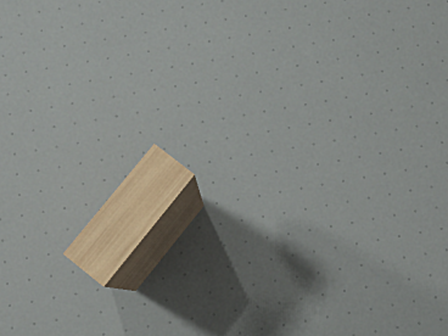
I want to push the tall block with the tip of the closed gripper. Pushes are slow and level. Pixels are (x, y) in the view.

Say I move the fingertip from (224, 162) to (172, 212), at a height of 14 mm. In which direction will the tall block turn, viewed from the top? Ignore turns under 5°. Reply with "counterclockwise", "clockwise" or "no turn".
no turn
